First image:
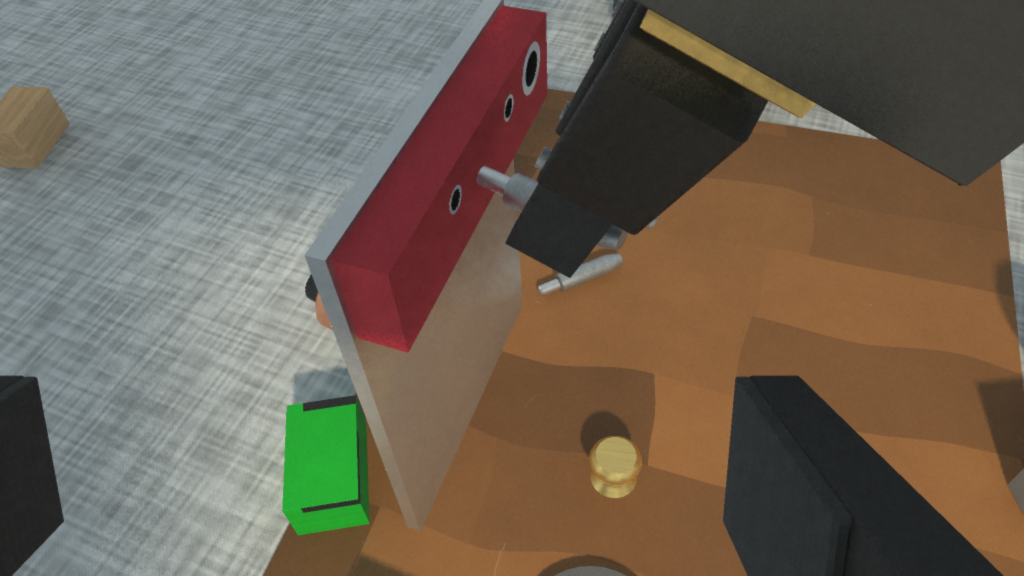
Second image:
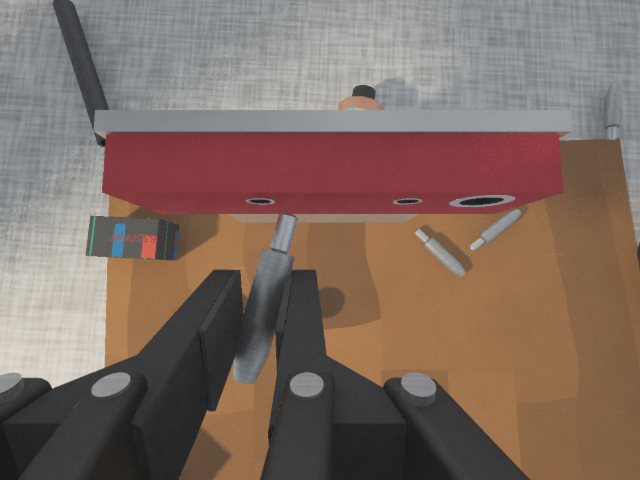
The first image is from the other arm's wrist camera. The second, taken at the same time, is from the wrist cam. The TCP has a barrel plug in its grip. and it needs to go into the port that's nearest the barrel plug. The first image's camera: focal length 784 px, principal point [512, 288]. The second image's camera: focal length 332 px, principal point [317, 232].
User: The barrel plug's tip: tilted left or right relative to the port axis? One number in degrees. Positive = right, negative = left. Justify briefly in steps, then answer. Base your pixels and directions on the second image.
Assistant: Tip at [289, 214]
30 mm back along its center line: [259, 321]
If it were straight, that would be at [288, 325]
The difference has a component of 28.6 px left
At about 3.8 px/mm, that's 28.6 / 3.8 = 7.5 mm
Its tail end leans asin(7.5 / 30) = 14° that way, so its tip points right
Answer: 14
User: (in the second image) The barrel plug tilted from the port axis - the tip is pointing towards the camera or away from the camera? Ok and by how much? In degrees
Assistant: 3 degrees towards
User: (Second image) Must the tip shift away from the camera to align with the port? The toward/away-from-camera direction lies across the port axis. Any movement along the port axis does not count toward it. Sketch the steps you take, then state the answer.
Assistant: The second image: tip at [289, 214], port at [260, 201]
The first image: tip at [480, 174], port at [455, 199]
Let g be the gap along the axis, d the offset away from the second image's camera, and s the offset to the right in the second image
s ≈ 8.1 mm
In the second image it looks 3.2 mm out along the axis: 0.98 g + 0.2 d - 0.01 s = 3.2
In the first image it looks -8.4 mm across the axis (down is positive): 0.77 d - 0.64 s = -8.4
Solving: g = 4.2 mm, d = -4.2 mm
Answer: yes
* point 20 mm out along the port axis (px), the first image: [523, 215]
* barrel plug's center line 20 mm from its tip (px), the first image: [540, 201]
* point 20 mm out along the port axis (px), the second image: [259, 272]
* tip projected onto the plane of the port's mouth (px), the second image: [289, 199]
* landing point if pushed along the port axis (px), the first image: [466, 171]
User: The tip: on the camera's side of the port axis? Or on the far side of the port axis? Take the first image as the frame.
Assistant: far side
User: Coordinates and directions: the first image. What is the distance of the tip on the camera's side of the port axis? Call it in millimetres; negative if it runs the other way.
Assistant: -3.7
